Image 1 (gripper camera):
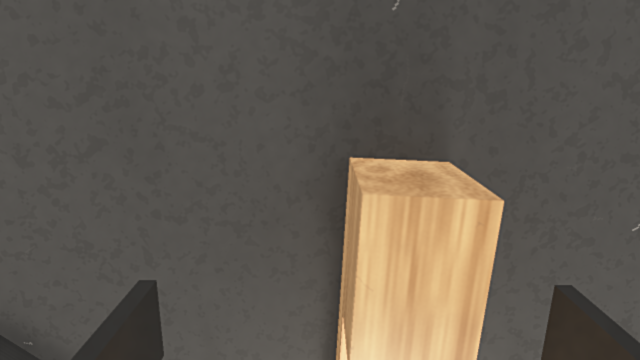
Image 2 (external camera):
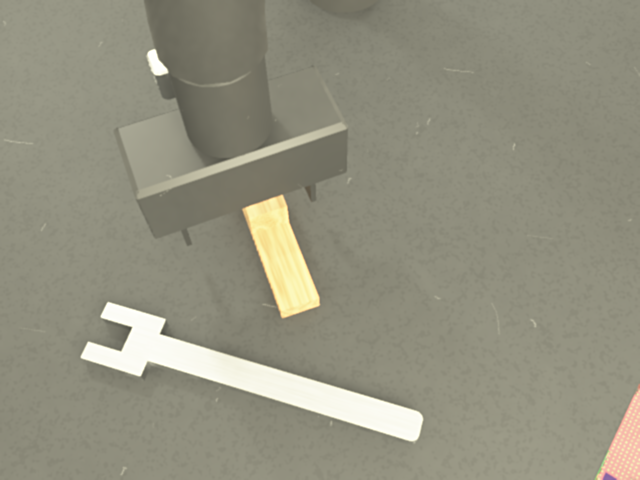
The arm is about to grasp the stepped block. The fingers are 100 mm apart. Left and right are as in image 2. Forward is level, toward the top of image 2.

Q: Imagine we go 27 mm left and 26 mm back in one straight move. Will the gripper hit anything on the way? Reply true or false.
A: true
